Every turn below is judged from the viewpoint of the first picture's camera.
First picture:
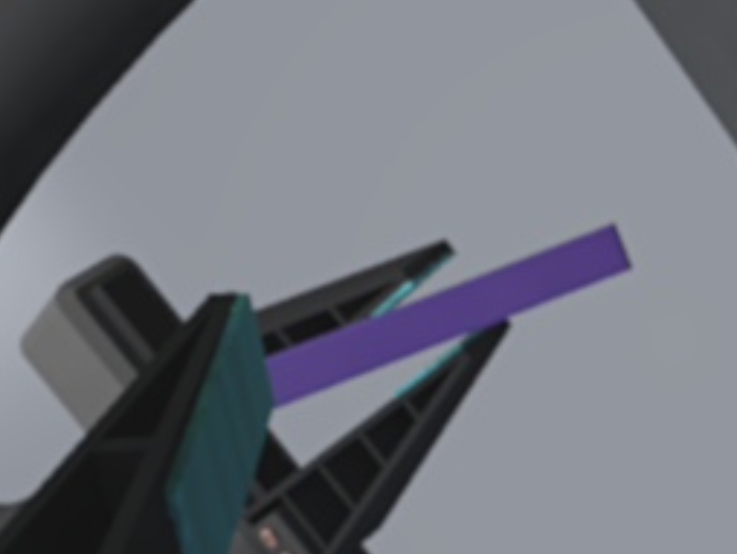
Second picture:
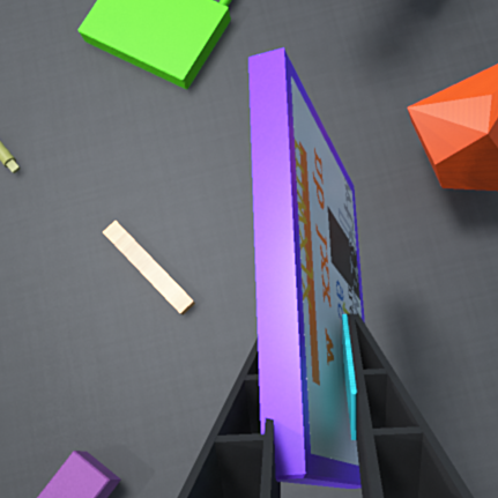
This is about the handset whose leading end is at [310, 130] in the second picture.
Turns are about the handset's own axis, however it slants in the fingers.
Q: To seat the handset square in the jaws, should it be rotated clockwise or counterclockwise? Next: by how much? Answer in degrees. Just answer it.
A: 16° counterclockwise
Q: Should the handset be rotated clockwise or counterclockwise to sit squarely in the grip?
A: counterclockwise
